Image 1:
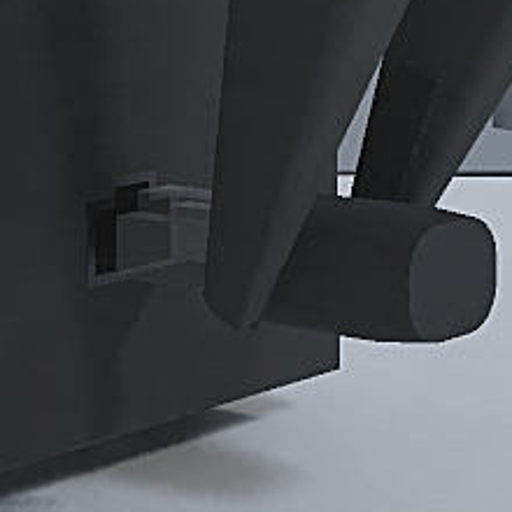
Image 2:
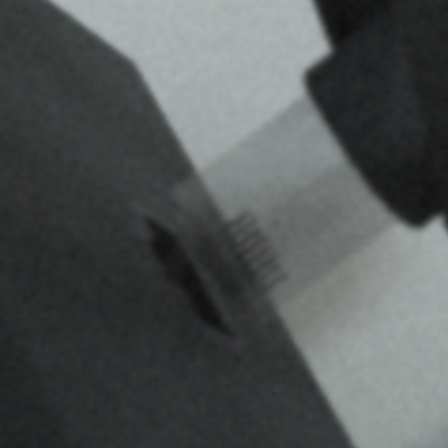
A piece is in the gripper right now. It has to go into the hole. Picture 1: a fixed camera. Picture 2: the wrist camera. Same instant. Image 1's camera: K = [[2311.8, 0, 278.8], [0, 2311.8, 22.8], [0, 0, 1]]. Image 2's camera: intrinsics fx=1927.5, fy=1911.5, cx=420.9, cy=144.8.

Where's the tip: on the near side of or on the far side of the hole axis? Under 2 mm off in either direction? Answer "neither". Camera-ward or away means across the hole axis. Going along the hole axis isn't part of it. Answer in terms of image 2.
neither
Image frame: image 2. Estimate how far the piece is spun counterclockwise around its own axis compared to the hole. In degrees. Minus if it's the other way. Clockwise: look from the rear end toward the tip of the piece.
0.0
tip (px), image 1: [152, 238]
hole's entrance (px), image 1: [133, 235]
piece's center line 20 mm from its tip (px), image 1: [295, 258]
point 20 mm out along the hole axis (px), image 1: [274, 255]
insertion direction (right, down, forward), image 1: [-0.77, -0.04, 0.64]
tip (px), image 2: [214, 258]
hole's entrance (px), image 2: [187, 277]
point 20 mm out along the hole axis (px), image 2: [378, 138]
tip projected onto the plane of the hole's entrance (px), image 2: [188, 277]
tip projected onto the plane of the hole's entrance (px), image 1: [132, 235]
